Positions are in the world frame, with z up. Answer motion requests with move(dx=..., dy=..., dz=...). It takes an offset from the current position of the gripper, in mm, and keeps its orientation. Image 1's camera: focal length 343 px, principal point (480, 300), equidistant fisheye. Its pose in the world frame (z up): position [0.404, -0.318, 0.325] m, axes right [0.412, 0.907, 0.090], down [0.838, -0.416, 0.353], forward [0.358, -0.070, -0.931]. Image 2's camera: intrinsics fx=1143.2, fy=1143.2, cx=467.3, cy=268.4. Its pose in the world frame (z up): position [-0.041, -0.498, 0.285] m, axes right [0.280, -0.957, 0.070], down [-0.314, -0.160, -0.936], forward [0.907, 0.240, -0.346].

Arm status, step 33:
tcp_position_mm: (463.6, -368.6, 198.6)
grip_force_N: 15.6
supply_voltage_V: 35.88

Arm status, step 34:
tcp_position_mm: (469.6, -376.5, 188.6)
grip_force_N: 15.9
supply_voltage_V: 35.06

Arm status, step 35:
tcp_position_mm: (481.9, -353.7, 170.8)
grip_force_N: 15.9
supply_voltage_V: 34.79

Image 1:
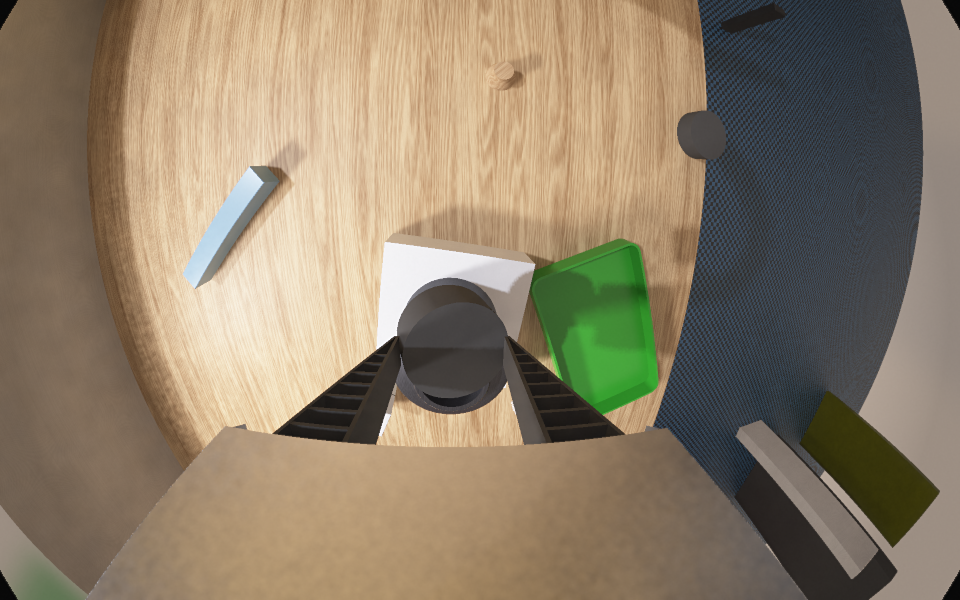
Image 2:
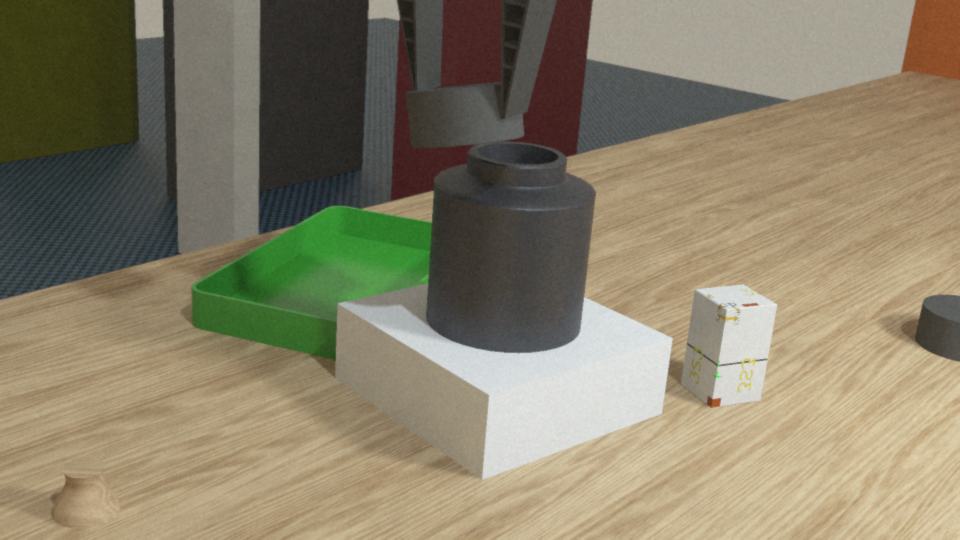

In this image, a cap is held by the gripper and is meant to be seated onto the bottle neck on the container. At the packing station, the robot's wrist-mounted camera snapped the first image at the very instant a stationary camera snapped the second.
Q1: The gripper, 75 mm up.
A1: move(dx=0.0, dy=0.0, dz=75.0)
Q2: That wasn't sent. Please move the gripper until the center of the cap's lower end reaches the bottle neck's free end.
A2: move(dx=40.8, dy=-16.0, dz=-13.4)
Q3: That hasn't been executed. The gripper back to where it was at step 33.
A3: move(dx=-18.3, dy=-14.9, dz=27.8)
